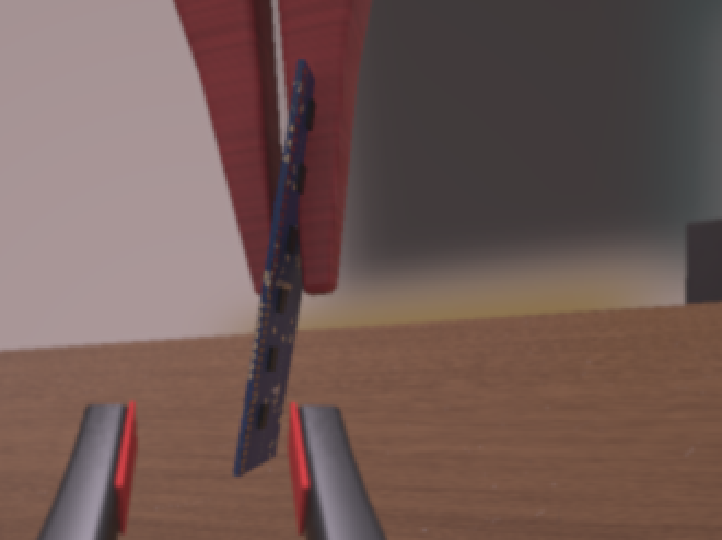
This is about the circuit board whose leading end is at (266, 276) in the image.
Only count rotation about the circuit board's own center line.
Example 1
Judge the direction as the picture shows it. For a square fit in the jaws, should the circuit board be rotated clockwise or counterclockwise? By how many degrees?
counterclockwise, 14.0°
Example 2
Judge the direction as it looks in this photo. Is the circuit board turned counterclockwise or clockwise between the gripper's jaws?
clockwise
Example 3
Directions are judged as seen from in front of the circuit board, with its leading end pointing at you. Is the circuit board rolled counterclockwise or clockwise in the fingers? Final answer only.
clockwise
